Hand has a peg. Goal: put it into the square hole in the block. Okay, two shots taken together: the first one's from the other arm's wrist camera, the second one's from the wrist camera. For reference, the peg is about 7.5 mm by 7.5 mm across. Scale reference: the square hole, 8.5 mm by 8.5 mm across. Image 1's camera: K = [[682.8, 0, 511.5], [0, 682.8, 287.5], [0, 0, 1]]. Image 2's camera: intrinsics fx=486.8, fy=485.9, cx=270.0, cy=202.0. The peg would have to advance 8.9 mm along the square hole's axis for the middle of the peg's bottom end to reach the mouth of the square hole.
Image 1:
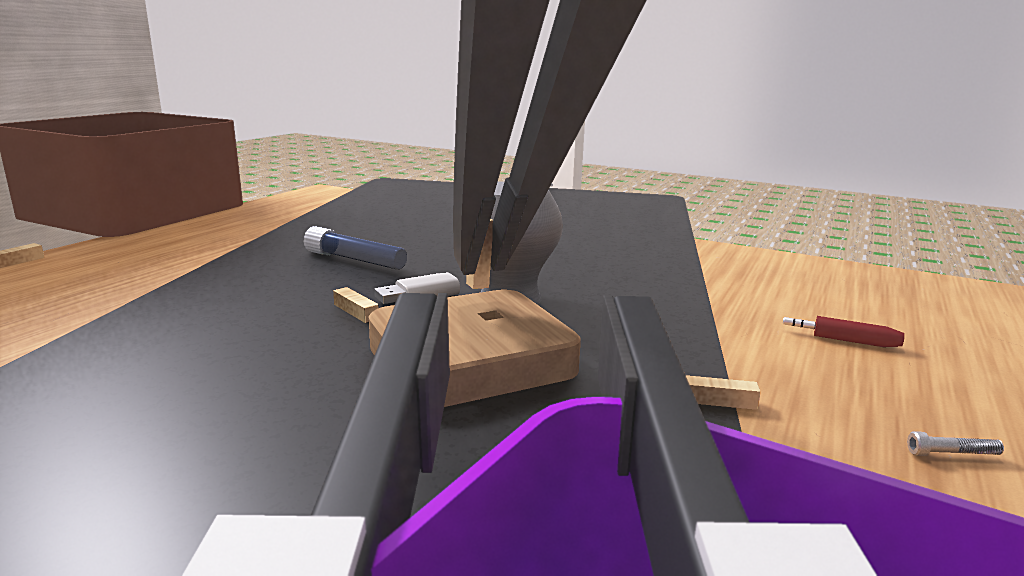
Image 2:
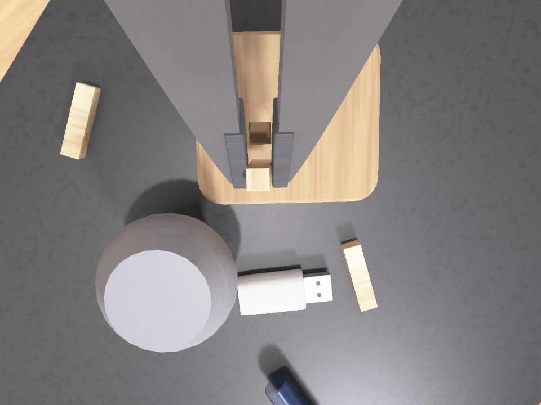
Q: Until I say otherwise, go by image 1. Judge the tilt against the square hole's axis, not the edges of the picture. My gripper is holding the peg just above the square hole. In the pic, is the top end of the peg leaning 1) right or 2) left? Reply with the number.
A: 1
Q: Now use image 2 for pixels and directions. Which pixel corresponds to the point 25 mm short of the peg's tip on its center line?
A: [258, 177]
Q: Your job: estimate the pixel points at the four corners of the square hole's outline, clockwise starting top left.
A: [249, 122], [270, 121], [271, 143], [249, 144]
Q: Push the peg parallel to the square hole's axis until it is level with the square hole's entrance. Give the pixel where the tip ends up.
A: [262, 166]
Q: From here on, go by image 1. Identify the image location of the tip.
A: [477, 285]
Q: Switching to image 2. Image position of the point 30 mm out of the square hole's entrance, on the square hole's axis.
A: [260, 137]
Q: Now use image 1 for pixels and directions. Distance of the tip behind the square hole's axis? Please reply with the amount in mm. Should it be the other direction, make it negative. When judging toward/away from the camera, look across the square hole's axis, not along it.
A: 11.7
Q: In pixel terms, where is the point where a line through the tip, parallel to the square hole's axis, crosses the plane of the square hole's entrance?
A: [477, 305]
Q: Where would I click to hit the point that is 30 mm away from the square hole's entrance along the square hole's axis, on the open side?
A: [491, 246]
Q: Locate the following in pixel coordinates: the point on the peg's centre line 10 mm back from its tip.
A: [478, 263]
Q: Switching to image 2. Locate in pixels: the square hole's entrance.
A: [260, 133]
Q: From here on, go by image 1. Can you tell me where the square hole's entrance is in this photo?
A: [490, 315]
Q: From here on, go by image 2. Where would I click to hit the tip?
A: [262, 168]
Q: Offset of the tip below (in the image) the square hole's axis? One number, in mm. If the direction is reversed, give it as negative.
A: 13.0
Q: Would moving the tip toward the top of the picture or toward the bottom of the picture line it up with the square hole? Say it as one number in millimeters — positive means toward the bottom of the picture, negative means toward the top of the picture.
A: -13.0
